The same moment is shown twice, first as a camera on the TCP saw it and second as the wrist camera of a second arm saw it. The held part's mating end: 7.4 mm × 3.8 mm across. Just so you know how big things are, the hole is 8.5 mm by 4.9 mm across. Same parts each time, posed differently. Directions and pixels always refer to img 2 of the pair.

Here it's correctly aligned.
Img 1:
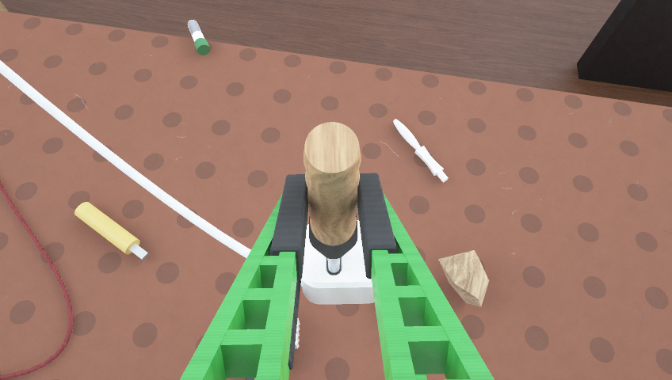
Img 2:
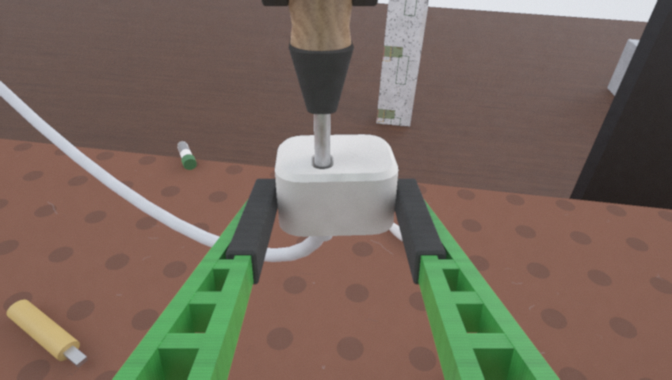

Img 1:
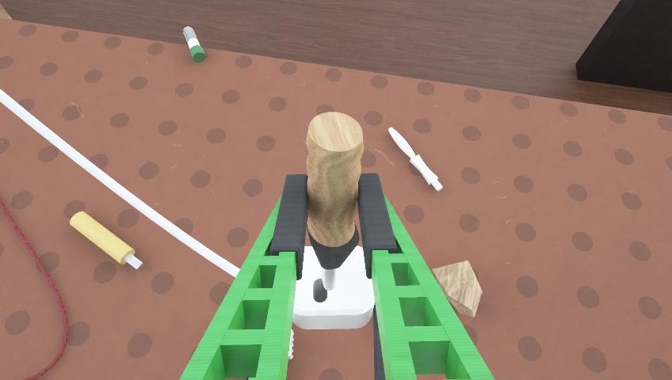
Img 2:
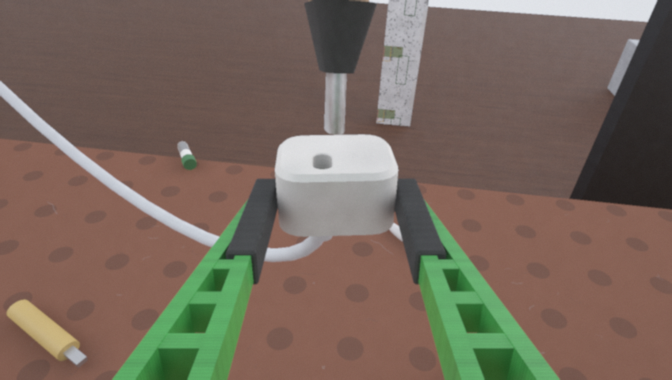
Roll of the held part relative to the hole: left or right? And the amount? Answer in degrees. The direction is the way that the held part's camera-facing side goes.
12 deg right
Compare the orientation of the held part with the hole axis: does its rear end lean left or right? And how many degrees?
2 deg right
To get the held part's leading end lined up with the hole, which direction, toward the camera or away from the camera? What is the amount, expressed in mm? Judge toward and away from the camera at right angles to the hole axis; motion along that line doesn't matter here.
0.2 mm toward
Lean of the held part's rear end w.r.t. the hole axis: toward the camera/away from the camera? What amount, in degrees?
11 deg away
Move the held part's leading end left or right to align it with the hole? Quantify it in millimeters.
2.8 mm left
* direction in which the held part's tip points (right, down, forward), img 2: [-0.04, 0.94, 0.33]
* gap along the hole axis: 7.7 mm

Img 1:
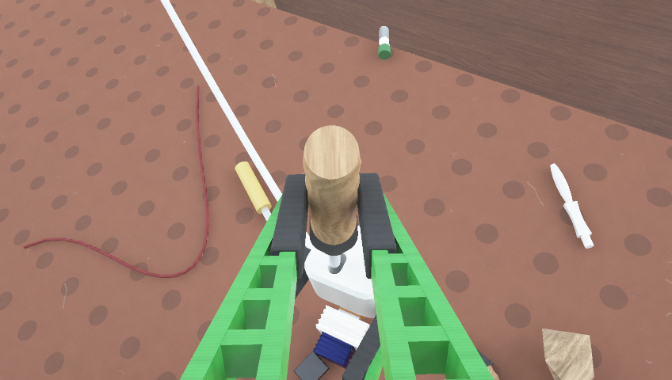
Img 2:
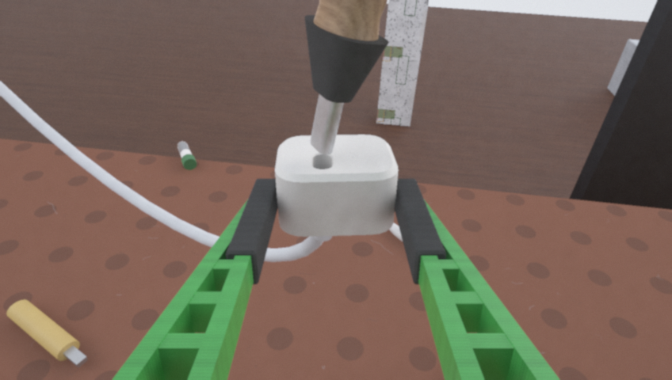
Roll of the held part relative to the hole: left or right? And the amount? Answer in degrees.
28 deg right
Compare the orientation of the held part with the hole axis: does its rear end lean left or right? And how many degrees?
11 deg right
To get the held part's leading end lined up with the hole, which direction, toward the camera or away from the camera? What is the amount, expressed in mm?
0.1 mm away
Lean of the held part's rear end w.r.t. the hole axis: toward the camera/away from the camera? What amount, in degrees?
2 deg toward
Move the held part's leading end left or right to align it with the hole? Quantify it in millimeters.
0.3 mm right
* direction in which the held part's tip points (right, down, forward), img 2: [-0.20, 0.83, 0.52]
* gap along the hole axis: 3.6 mm

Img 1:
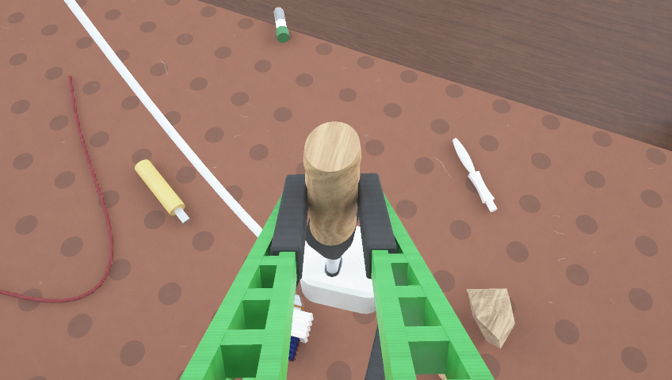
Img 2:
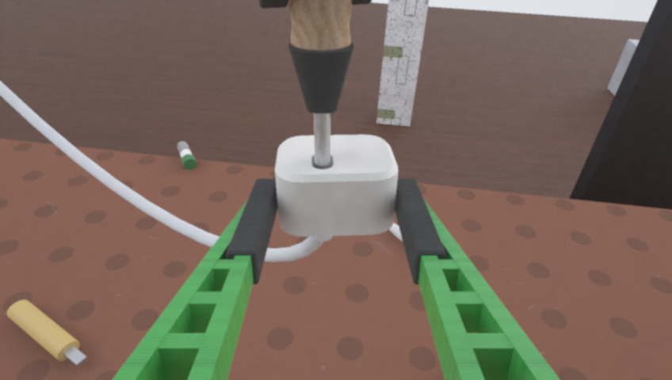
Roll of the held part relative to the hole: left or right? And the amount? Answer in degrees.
0 deg
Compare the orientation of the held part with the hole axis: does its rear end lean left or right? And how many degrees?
0 deg
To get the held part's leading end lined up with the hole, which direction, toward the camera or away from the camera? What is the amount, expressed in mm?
0.3 mm toward
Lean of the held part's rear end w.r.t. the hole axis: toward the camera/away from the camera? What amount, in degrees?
0 deg
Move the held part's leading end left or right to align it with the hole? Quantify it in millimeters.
0.0 mm
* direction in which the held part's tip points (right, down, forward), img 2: [0.00, 0.86, 0.51]
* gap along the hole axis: 0.2 mm

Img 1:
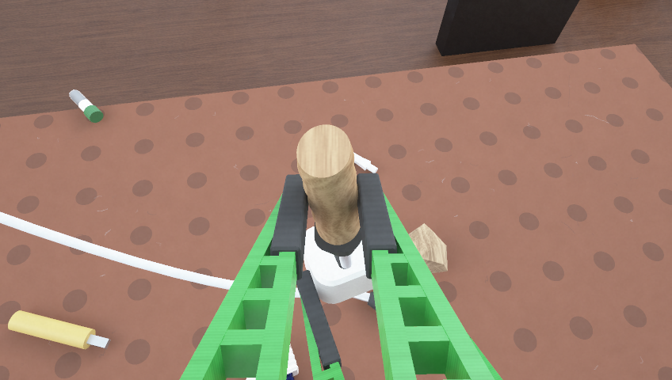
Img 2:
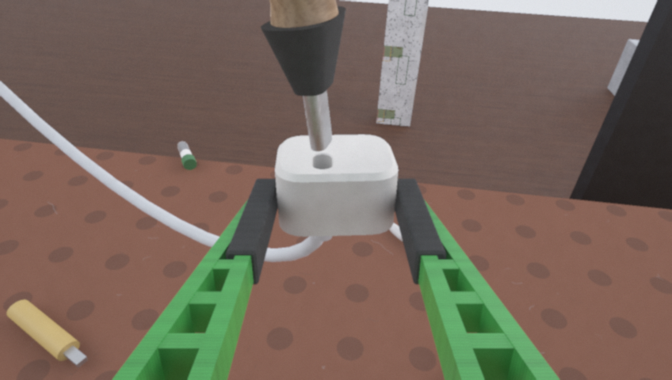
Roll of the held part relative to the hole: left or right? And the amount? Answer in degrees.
22 deg left
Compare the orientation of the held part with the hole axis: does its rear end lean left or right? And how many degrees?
6 deg left
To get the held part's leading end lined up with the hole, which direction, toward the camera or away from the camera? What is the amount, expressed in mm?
3.7 mm away
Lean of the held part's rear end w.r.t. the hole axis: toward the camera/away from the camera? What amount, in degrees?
3 deg toward
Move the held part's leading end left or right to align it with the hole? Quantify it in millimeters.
0.1 mm right
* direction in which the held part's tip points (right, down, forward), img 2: [0.10, 0.83, 0.55]
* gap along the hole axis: 6.2 mm
